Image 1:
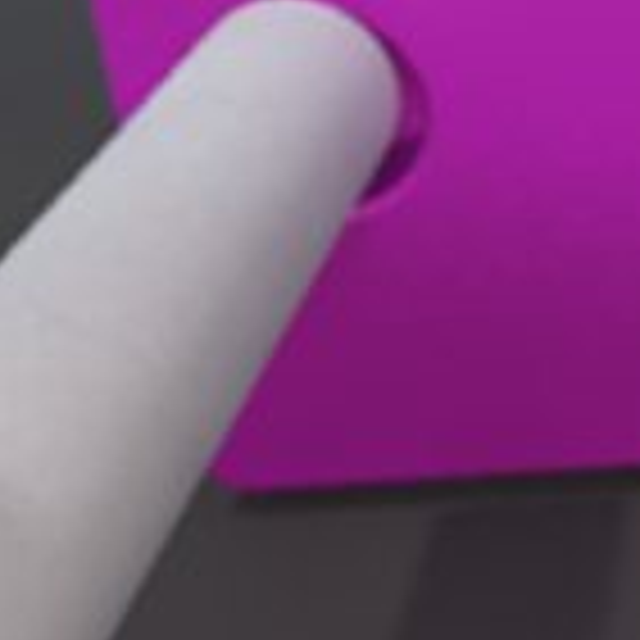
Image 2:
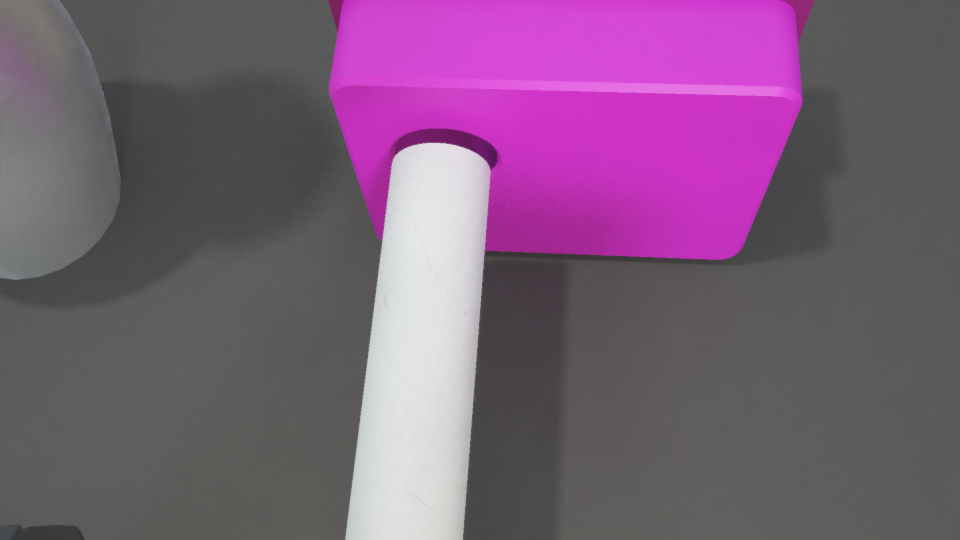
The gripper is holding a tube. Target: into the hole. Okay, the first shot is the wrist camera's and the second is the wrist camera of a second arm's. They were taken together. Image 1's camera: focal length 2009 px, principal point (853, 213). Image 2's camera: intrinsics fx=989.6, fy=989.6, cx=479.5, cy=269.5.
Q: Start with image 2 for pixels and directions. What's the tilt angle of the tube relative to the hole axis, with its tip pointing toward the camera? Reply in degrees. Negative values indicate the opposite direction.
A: 0

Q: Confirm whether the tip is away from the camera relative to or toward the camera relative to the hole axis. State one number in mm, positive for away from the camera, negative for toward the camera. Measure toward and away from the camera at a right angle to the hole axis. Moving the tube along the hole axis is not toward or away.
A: -3

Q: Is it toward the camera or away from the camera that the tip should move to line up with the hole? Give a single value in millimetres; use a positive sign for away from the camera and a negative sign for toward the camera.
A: 3

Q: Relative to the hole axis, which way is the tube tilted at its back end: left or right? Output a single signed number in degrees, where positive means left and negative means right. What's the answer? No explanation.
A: 0

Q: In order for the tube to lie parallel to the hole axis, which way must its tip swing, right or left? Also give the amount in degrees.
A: 0°
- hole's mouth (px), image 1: (317, 117)
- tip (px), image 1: (296, 95)
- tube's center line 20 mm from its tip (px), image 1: (207, 219)
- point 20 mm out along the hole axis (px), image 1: (234, 240)
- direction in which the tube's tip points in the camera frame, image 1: [-0.01, -0.40, 0.92]
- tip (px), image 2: (441, 169)
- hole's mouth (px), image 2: (445, 159)
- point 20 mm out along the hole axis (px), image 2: (432, 293)
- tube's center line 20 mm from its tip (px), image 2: (427, 308)
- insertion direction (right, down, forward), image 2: [0.07, -0.91, 0.42]
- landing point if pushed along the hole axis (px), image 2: (443, 148)
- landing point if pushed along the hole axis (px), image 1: (308, 78)

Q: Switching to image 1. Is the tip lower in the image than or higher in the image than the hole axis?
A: higher

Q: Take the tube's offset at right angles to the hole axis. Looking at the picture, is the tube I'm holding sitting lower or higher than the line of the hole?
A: higher

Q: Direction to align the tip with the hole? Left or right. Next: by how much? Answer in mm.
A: 0 mm

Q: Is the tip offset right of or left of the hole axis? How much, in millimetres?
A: 0 mm

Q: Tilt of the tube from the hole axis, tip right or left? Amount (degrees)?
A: 0°
